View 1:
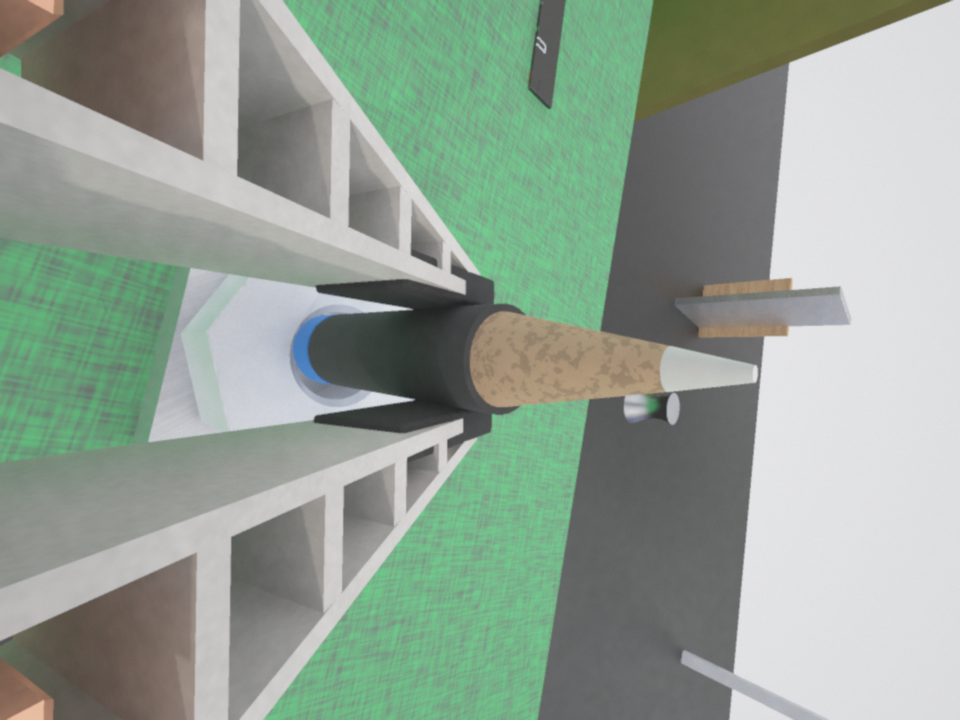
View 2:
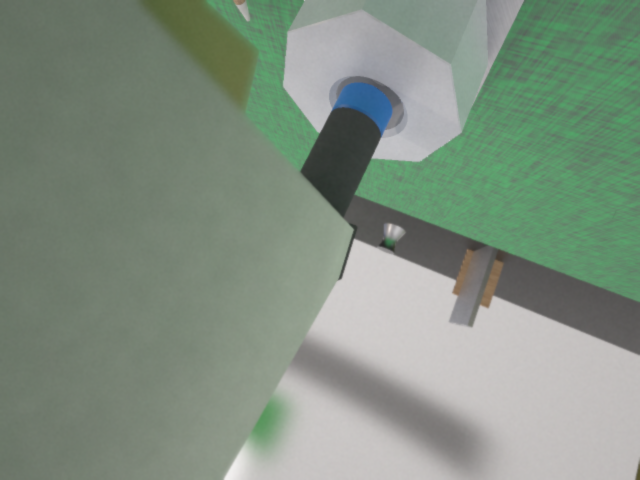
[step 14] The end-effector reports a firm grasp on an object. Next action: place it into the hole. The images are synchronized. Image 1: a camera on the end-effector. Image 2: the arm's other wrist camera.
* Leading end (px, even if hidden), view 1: x=325, y=348
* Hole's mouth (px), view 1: x=341, y=355
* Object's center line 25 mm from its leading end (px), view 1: x=373, y=351
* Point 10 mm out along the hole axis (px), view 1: x=359, y=356
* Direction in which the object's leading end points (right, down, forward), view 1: [-0.70, -0.04, 0.72]
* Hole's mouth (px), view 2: x=366, y=110
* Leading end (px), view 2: x=367, y=102
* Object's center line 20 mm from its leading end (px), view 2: x=341, y=153
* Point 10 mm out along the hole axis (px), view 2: x=355, y=134
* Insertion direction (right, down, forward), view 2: [0.41, -0.90, 0.17]
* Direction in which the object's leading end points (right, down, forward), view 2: [0.43, -0.89, 0.16]
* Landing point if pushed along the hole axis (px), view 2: x=368, y=98
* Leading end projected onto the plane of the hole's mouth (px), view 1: x=322, y=348

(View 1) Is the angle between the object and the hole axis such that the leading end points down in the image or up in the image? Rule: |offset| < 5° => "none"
none

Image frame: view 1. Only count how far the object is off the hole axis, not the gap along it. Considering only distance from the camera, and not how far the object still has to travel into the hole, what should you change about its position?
Move it farther from the camera
